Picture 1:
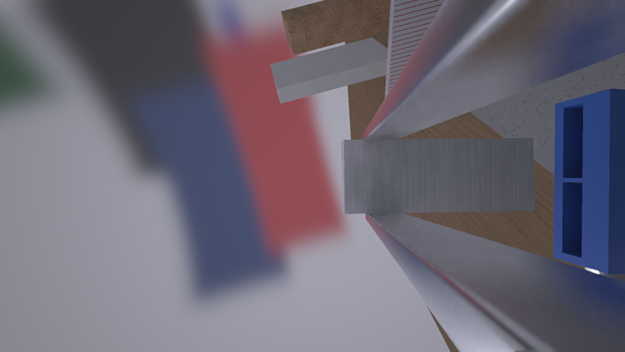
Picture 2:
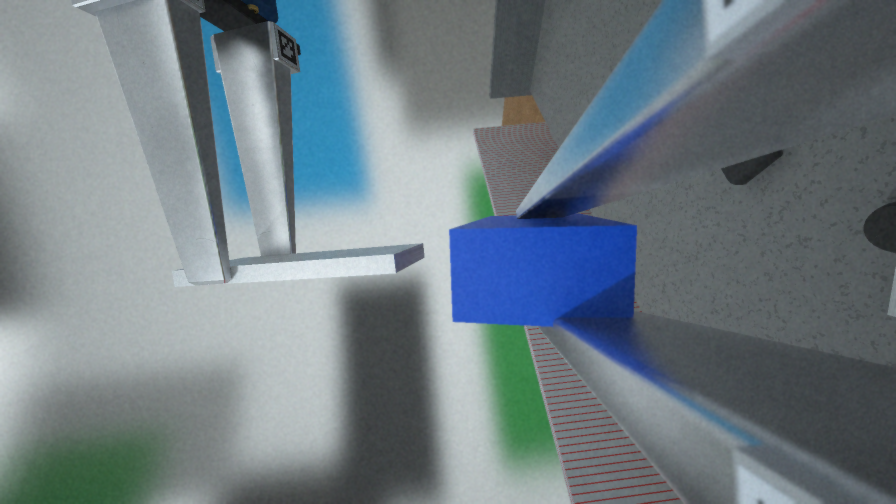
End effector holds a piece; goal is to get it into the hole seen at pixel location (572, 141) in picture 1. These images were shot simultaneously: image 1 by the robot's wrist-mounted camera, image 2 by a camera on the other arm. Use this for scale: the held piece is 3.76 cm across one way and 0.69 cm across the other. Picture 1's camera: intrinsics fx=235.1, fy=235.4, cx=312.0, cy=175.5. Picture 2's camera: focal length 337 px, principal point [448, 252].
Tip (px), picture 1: [528, 174]
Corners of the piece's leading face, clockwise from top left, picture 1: [521, 140], [533, 137], [535, 210], [522, 208]
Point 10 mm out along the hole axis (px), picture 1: [556, 141]
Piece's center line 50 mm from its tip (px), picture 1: [435, 175]
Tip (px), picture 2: [411, 256]
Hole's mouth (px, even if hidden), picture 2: [484, 252]
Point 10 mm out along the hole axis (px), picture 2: [462, 252]
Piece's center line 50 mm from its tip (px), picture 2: [304, 264]
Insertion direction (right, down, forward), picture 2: [0.97, 0.00, -0.24]
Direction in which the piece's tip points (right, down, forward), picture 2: [0.97, -0.07, -0.21]
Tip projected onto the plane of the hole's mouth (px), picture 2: [478, 256]
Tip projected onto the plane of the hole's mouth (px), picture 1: [574, 175]
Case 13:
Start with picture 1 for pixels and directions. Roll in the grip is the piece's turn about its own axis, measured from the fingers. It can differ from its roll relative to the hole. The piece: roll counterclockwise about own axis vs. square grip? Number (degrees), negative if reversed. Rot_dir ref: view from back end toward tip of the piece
0
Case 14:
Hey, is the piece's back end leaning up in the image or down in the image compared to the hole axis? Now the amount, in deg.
Down, 2°
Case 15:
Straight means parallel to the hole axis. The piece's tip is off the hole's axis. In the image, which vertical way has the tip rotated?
Up
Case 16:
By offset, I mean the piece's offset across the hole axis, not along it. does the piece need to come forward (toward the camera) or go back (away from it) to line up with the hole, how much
back, 3.0 mm
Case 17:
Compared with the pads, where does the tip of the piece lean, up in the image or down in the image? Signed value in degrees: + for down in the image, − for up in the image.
1
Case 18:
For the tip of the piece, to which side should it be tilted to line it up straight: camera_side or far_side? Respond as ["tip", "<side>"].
["tip", "far_side"]
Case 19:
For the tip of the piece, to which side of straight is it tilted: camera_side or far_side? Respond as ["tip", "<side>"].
["tip", "camera_side"]
